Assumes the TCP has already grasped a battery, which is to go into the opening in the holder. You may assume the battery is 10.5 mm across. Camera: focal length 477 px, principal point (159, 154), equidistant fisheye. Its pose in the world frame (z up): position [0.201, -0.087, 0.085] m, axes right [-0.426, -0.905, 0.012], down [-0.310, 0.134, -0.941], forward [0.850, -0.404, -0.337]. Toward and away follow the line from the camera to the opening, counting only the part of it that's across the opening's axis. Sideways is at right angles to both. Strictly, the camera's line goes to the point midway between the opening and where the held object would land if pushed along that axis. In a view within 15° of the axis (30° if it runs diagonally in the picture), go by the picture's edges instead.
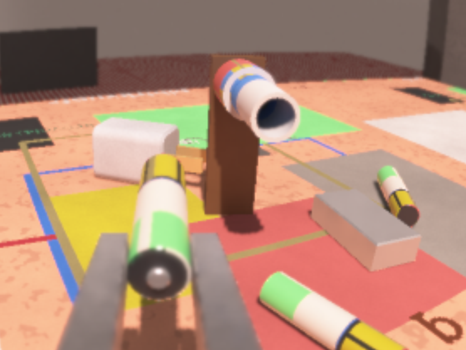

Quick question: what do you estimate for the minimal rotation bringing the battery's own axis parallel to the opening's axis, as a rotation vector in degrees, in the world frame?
[0, 0, 5]

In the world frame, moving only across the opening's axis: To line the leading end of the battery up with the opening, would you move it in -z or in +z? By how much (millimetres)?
+z, 10.9 mm

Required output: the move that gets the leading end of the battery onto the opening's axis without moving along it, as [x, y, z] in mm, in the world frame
[-11.3, -28.8, 10.9]

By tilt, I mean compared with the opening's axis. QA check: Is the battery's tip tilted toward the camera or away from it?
The tip is tilted 2.7° away from the camera.
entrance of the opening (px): (276, 117)
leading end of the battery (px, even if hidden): (163, 173)

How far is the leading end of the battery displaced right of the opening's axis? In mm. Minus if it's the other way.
-32.0

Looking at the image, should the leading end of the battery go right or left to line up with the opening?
right

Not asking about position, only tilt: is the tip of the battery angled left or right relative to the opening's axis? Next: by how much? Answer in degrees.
right, 4.3°

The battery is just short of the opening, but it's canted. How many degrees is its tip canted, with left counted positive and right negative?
-4.3°
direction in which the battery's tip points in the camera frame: [0.02, -0.34, 0.94]
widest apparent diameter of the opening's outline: 42 px
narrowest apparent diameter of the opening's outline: 38 px
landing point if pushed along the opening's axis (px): (160, 157)

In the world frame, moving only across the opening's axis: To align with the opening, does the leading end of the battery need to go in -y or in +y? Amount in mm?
-y, 28.8 mm
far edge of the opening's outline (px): (284, 134)
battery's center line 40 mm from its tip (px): (159, 262)
